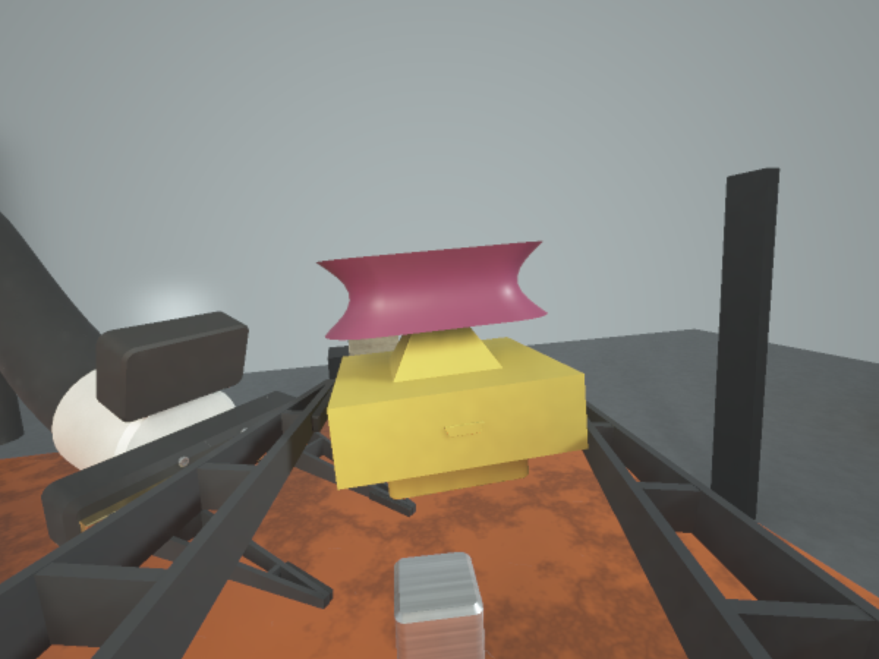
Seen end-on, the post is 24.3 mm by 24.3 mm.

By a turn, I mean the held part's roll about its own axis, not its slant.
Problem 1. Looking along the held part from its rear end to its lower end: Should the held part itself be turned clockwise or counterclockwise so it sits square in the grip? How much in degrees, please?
clockwise, 11 degrees
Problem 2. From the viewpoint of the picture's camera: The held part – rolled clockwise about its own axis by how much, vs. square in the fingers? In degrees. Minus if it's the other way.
-11
